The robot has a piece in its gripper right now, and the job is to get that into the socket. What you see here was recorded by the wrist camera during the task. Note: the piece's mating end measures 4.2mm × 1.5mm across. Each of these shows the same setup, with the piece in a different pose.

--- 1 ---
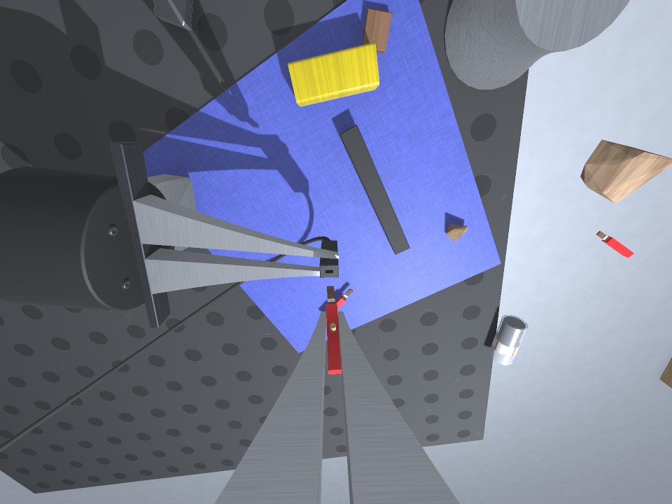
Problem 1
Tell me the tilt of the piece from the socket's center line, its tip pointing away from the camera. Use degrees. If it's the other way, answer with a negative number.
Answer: -21
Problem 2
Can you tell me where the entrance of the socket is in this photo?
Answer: (329, 271)
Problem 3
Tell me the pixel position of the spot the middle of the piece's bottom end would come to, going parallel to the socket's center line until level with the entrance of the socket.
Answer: (330, 274)
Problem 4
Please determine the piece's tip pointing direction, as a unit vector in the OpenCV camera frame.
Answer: [-0.06, -0.72, 0.69]

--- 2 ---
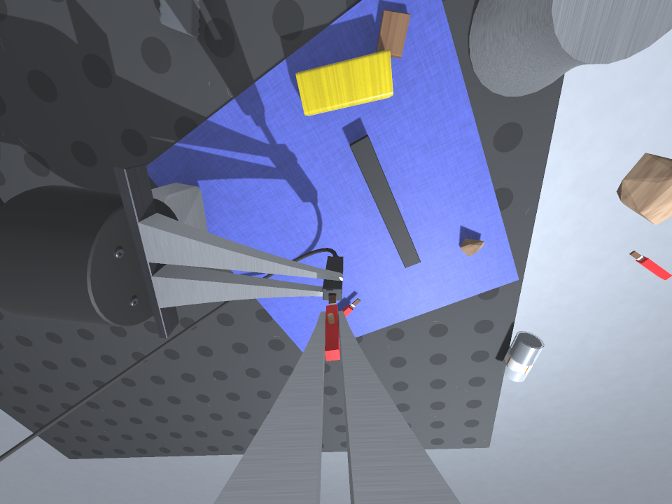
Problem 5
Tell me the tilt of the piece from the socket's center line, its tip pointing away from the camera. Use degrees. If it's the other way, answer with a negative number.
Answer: 7
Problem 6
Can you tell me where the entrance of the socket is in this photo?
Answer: (332, 294)
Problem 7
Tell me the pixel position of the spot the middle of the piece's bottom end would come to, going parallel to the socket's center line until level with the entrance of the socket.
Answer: (332, 293)
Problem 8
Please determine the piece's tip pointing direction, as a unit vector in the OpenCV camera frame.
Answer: [-0.01, -0.37, 0.93]

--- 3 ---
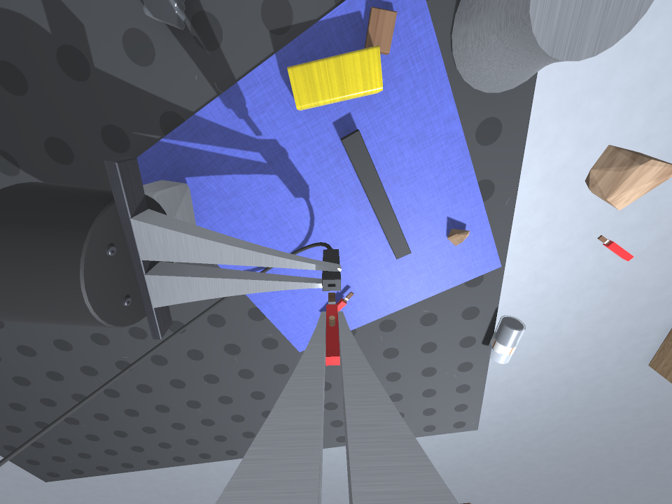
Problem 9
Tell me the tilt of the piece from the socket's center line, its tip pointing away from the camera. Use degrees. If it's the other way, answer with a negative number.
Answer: 0
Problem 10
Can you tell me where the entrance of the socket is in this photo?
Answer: (331, 285)
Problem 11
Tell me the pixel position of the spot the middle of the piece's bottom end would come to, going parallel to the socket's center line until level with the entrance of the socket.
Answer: (331, 285)
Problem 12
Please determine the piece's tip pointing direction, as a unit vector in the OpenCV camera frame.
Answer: [-0.03, -0.47, 0.88]

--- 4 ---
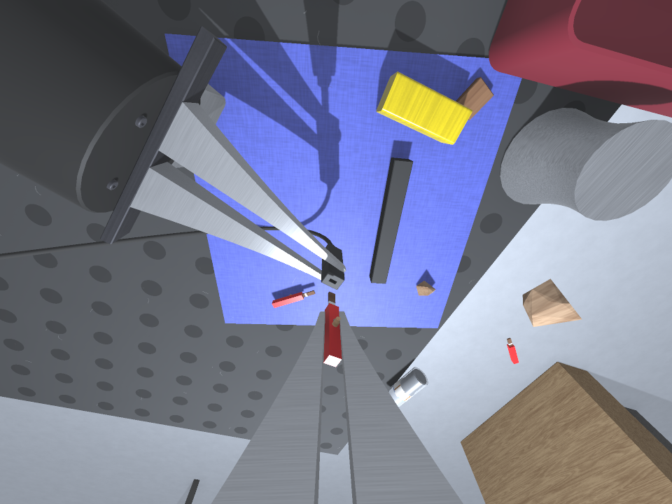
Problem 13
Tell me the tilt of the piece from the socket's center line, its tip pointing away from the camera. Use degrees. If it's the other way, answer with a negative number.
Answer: 0
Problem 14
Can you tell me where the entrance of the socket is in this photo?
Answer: (332, 281)
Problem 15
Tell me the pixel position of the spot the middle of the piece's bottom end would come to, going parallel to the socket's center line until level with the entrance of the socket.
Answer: (331, 285)
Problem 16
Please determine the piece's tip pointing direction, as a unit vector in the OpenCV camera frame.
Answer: [-0.03, -0.47, 0.88]

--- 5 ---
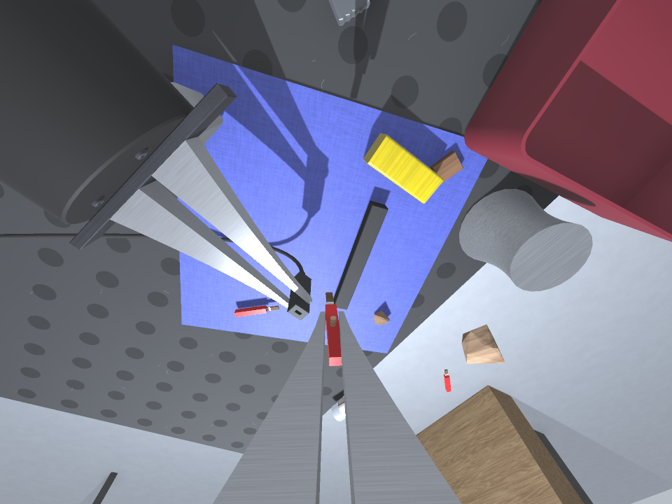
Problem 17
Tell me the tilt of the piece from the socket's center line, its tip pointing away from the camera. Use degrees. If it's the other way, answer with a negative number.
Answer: 0
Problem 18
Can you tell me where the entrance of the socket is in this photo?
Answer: (298, 312)
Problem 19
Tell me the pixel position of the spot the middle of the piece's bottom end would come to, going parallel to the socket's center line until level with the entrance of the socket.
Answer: (328, 283)
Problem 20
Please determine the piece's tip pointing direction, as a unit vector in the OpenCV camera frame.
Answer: [-0.09, -0.48, 0.87]

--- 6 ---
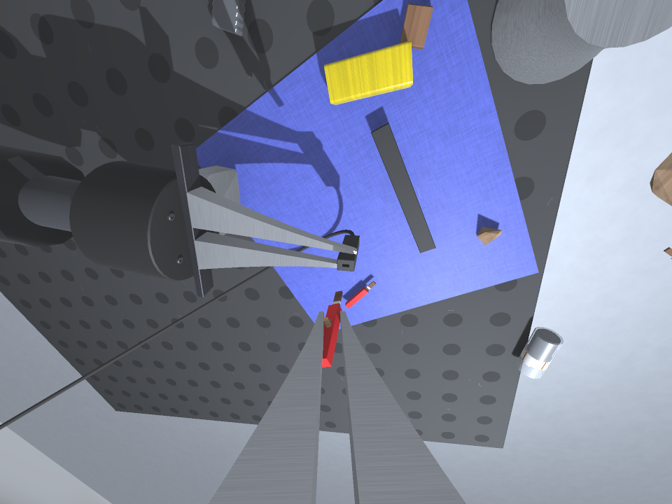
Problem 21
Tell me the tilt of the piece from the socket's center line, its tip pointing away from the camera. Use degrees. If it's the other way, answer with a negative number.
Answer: -3
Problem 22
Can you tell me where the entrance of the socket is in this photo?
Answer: (345, 265)
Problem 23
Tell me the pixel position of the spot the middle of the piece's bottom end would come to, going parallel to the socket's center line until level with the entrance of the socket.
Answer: (345, 268)
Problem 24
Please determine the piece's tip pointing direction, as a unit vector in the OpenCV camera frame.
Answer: [0.16, -0.52, 0.84]

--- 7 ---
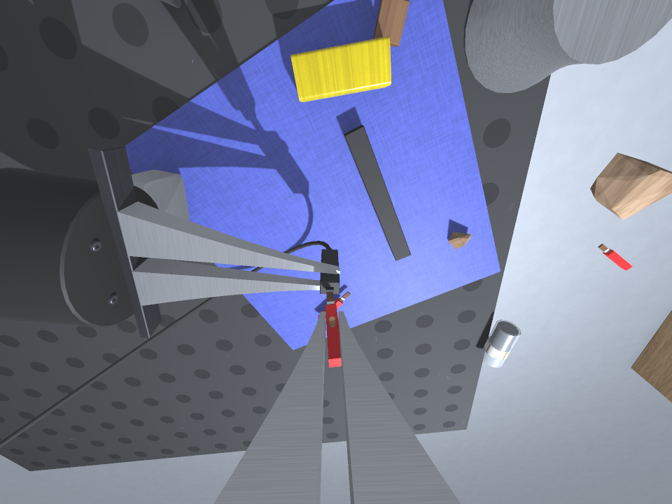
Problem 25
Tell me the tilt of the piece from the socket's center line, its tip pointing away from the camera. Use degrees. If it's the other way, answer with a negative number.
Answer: -1
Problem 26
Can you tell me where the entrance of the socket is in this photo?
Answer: (329, 288)
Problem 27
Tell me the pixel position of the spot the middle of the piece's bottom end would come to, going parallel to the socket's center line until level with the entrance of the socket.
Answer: (329, 289)
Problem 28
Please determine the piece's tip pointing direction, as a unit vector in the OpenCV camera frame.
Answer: [-0.08, -0.50, 0.86]

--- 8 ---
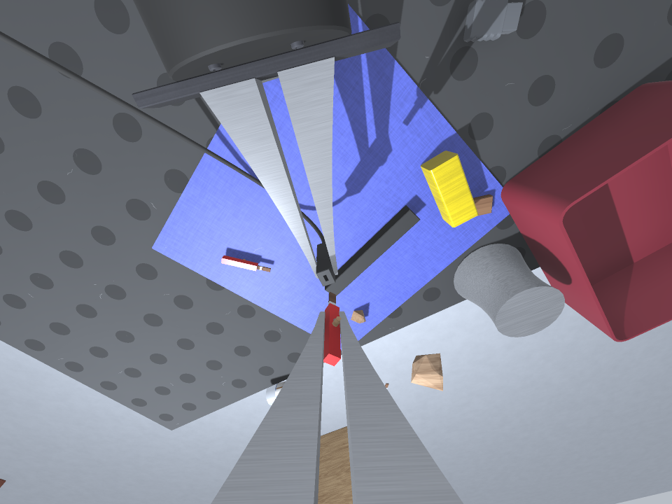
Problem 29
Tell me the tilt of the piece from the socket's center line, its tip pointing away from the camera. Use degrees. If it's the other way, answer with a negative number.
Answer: 2
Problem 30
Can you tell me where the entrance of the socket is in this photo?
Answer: (325, 278)
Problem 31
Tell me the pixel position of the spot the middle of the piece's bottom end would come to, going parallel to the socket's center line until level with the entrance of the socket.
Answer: (331, 278)
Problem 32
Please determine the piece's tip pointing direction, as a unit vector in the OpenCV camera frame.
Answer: [-0.01, -0.45, 0.89]
